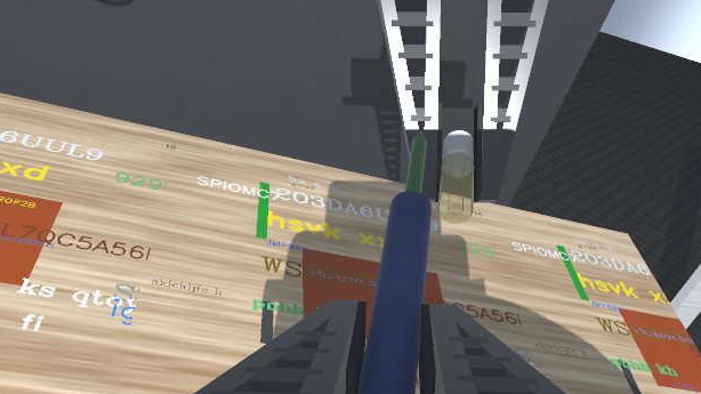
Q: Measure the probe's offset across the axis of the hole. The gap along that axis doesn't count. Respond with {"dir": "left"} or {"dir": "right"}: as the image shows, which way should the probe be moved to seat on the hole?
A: {"dir": "right"}
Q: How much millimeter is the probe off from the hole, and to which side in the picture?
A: 9.1 mm to the left
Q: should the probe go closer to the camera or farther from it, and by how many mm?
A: farther from the camera, 18.8 mm
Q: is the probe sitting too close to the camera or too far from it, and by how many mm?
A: too close to the camera, 18.8 mm
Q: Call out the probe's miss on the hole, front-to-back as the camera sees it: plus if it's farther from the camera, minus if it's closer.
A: -18.8 mm
